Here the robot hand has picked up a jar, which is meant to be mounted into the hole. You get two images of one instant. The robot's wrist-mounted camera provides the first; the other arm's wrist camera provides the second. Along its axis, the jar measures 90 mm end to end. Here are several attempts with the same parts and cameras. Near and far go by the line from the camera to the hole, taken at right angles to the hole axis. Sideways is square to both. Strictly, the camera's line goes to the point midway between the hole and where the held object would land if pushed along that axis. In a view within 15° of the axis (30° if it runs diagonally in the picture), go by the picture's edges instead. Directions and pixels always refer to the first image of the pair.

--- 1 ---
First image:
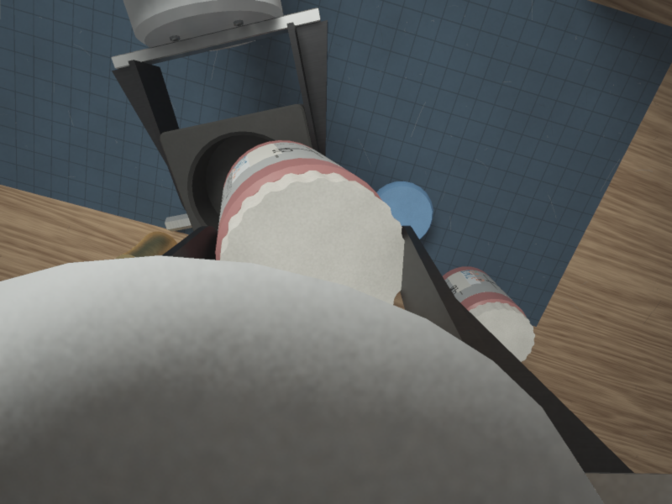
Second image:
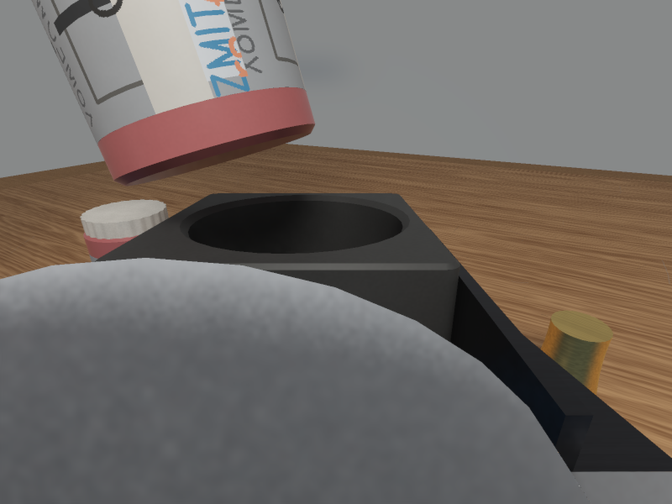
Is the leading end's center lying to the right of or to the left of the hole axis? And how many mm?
23 mm right

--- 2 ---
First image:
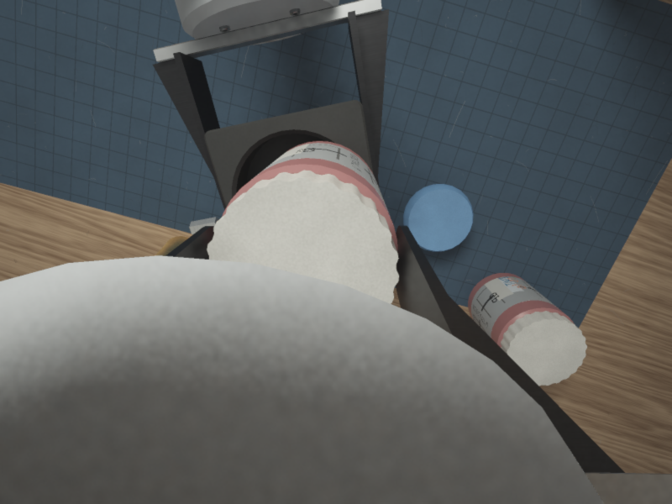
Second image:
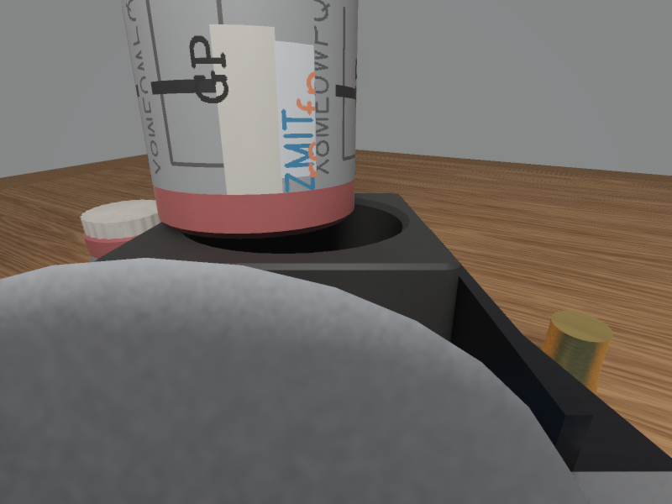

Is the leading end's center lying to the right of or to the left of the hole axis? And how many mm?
12 mm right

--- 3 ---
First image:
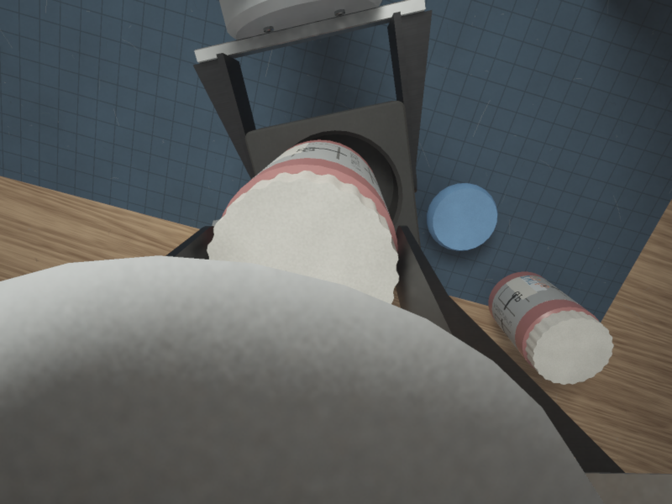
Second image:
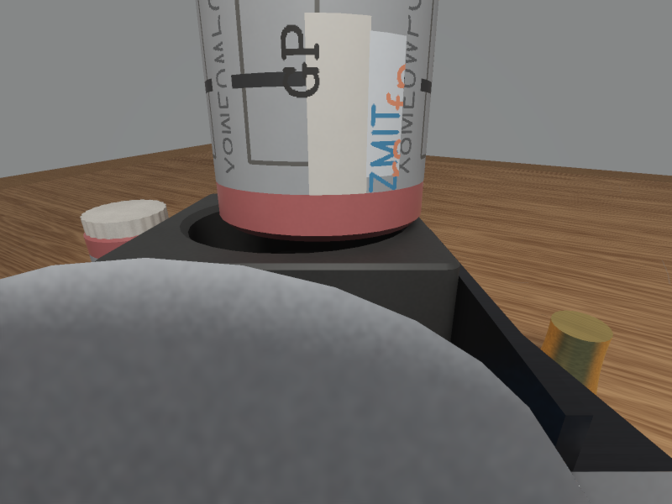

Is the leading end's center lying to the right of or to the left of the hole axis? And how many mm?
8 mm left

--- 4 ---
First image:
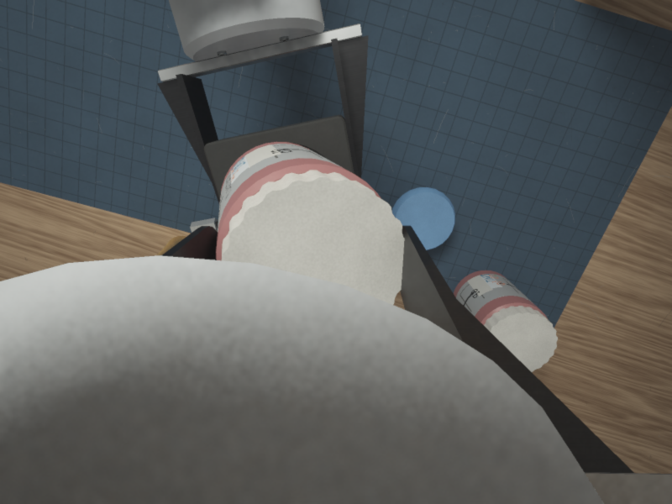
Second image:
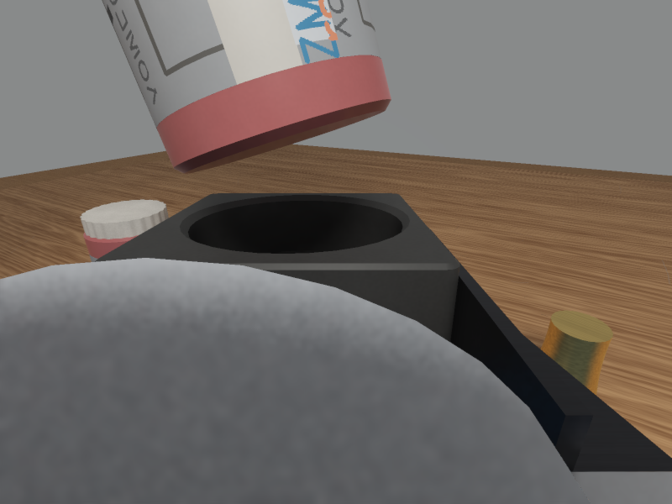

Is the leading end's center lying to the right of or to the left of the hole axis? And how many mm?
4 mm left

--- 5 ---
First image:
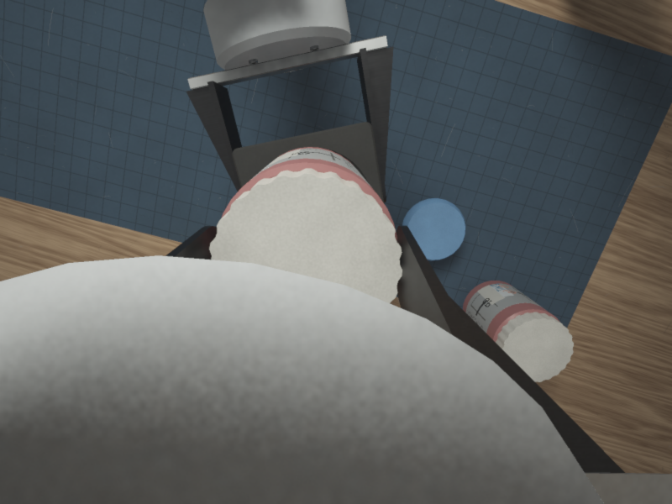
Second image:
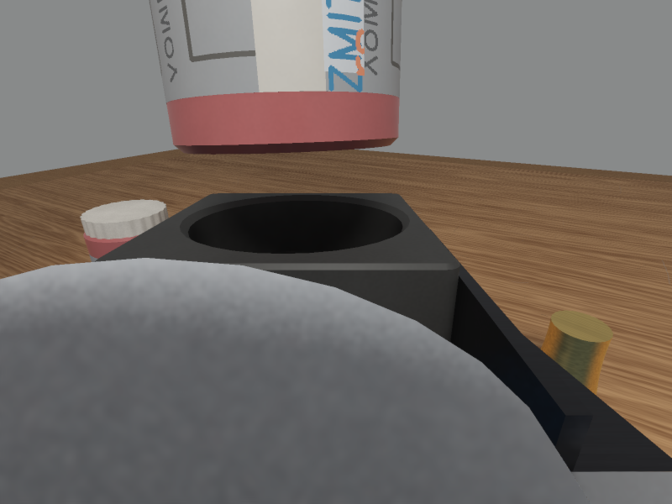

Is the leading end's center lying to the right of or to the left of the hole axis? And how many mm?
0 mm
